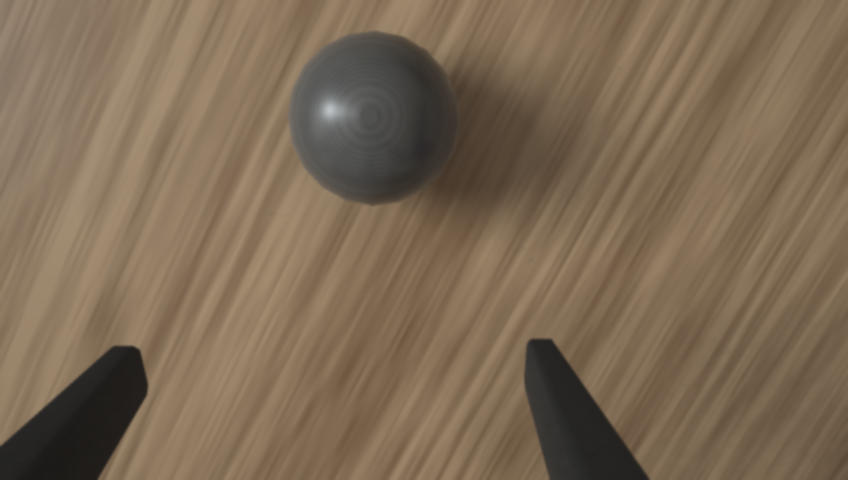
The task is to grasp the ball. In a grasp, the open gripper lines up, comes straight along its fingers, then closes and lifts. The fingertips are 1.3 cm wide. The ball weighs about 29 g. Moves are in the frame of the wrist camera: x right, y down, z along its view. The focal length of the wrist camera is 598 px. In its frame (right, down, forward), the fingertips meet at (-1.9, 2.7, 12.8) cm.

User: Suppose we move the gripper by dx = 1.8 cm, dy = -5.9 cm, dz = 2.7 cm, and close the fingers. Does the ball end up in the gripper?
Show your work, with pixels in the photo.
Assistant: Open fingertips: (261, 115) and (575, 113)
Their height above the table: 2.7 cm
Way in: clear.
The fingers overlap it by 1.8 cm from their tips.
Width at the pads: 4.3 cm
Once gripped, the pads press on it about 10° from head-on.
Weight: about 29 g
Center of mass: (374, 120)
The pads can hold that.
Answer: Yes.

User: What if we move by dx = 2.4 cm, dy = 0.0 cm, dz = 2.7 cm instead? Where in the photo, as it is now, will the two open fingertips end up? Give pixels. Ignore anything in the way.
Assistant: (288, 345) and (600, 340)

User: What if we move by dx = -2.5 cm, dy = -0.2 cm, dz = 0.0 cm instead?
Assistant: (25, 359) and (407, 352)
